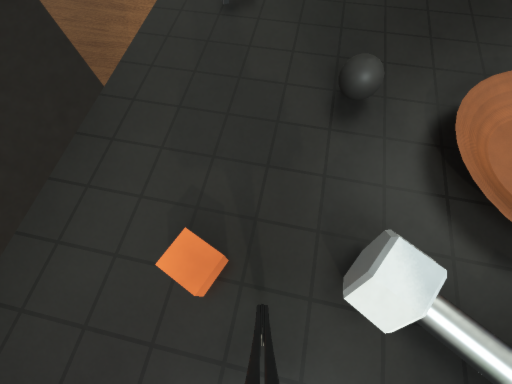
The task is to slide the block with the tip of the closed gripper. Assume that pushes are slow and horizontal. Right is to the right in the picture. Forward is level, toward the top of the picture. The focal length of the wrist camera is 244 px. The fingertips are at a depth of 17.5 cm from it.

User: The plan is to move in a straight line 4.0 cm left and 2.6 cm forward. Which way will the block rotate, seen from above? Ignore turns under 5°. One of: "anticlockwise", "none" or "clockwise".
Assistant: none
